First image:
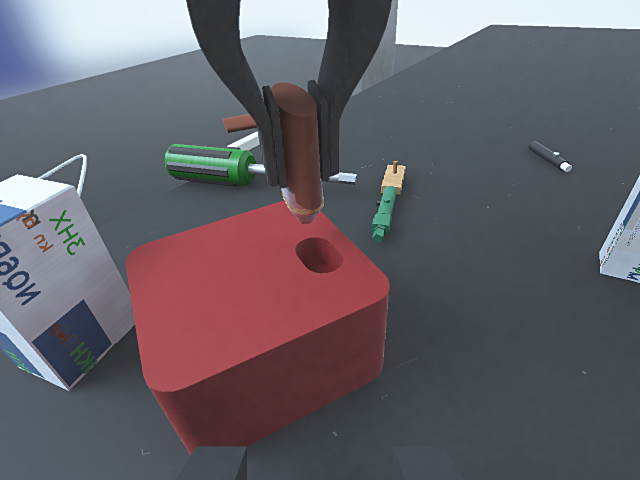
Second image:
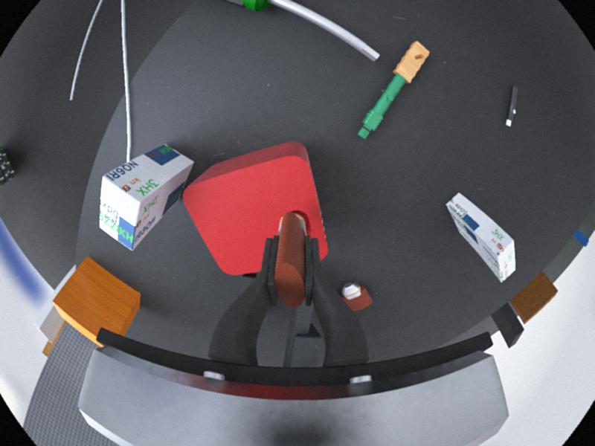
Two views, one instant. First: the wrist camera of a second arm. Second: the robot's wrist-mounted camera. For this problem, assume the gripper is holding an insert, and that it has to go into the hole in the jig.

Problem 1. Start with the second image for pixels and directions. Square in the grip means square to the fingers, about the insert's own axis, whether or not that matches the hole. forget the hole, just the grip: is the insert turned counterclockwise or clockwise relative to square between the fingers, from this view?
counterclockwise
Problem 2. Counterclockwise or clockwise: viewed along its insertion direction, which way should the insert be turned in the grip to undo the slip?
It should be turned clockwise in the grip.
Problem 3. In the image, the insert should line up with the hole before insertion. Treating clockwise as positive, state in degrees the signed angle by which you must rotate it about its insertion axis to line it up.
-8°
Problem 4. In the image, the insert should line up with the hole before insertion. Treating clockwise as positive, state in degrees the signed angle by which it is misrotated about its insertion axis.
+8°
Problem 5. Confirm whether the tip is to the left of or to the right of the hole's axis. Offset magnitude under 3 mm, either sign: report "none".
none
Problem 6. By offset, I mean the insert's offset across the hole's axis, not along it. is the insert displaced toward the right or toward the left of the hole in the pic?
toward the left
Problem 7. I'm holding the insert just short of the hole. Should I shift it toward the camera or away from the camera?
I should shift it away from the camera.
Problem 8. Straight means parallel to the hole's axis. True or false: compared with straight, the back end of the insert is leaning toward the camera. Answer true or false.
false
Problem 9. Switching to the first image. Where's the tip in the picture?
(304, 216)
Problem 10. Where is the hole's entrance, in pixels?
(318, 254)
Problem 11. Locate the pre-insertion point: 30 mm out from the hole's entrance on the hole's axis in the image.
(312, 173)
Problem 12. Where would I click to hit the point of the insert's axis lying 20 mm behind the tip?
(299, 164)
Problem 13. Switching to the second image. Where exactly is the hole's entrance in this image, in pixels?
(298, 226)
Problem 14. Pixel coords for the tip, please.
(293, 220)
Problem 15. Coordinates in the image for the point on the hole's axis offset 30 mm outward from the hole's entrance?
(298, 263)
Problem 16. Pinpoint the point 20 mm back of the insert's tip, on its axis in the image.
(292, 248)
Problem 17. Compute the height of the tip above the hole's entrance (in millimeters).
10
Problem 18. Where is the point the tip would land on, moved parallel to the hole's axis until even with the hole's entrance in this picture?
(294, 210)
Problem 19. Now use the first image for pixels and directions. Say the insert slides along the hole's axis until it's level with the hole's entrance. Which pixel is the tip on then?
(306, 239)
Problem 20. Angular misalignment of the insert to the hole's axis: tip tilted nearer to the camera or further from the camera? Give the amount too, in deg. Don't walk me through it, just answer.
5 degrees further
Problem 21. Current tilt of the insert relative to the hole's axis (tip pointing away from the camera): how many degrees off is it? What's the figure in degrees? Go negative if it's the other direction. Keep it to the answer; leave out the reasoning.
5
